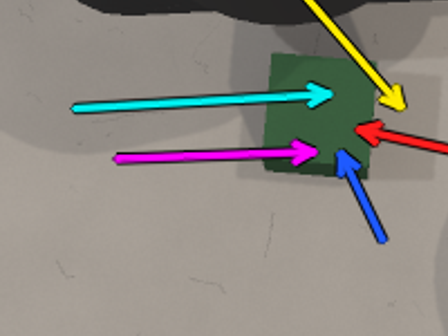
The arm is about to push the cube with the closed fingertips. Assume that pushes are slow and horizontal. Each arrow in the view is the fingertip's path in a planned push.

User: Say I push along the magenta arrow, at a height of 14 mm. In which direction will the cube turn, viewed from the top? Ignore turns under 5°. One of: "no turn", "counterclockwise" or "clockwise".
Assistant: counterclockwise
